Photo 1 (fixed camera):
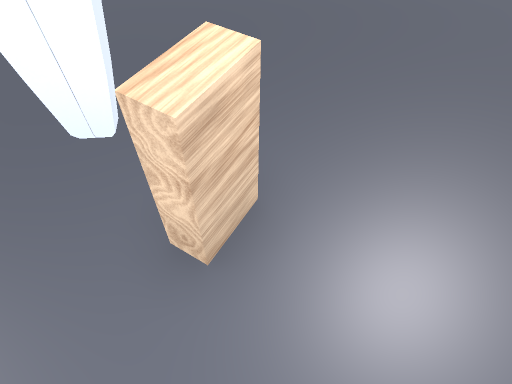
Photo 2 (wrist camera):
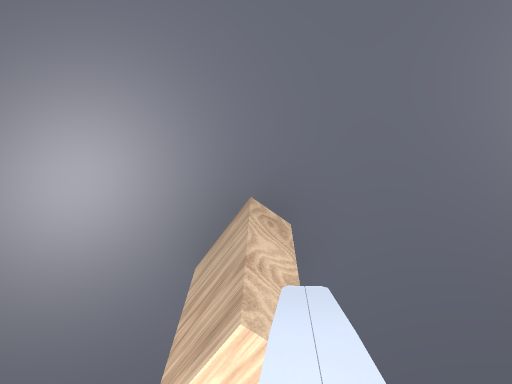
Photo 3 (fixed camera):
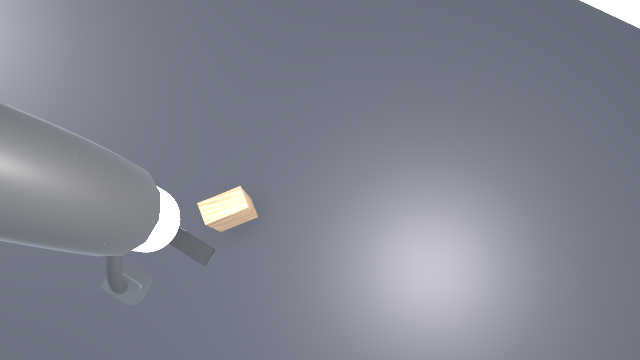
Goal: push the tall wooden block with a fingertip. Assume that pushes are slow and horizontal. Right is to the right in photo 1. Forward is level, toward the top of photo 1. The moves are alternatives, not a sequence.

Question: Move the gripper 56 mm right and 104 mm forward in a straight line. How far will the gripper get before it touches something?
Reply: All the way

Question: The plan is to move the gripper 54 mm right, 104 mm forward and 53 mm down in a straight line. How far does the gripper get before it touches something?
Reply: About 36 mm

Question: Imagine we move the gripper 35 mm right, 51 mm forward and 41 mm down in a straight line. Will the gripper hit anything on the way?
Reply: Yes.
